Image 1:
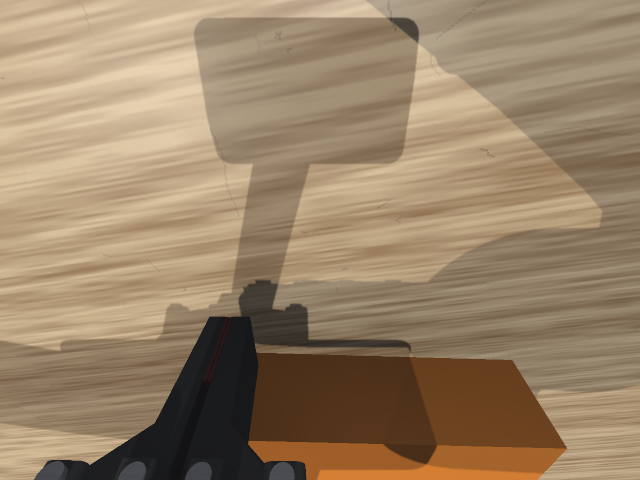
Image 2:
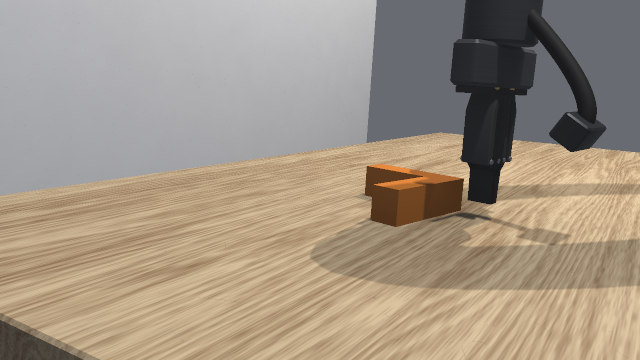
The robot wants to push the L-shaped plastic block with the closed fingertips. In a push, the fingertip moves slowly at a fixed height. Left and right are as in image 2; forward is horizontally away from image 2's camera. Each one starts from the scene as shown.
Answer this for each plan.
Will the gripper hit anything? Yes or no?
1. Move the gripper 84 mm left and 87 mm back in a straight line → No
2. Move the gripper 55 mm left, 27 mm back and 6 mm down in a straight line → Yes
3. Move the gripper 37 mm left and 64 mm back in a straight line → No
